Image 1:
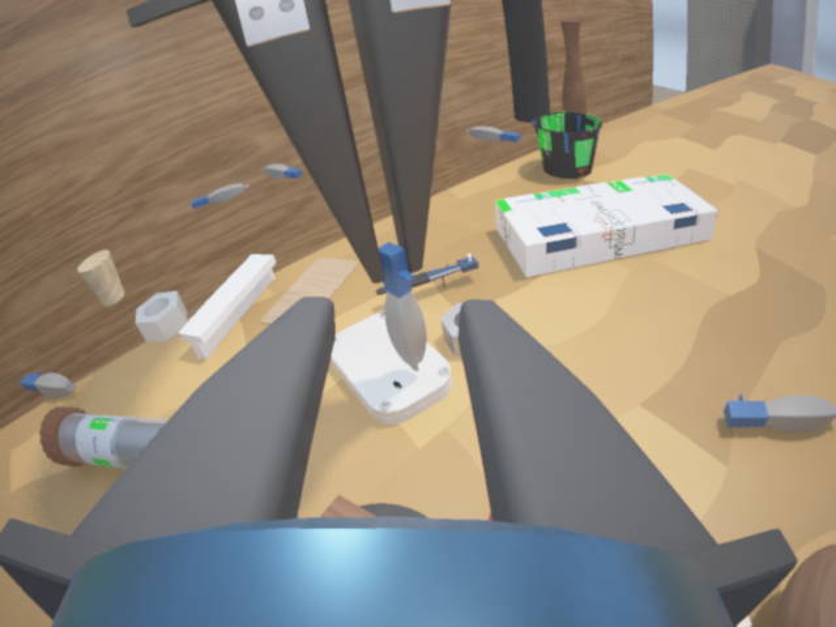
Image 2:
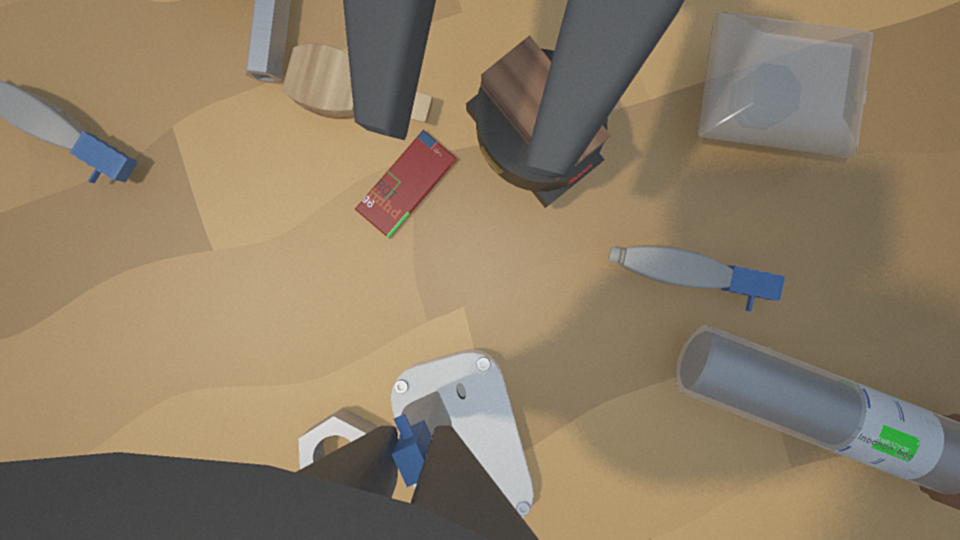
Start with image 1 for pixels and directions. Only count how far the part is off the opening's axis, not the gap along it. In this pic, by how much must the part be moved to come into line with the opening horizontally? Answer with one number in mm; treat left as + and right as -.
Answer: +9.3 mm
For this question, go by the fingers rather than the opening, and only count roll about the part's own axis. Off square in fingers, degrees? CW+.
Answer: -24°
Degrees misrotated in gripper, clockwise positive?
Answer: -24°
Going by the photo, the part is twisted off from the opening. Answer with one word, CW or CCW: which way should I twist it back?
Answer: CW
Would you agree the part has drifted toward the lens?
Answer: No
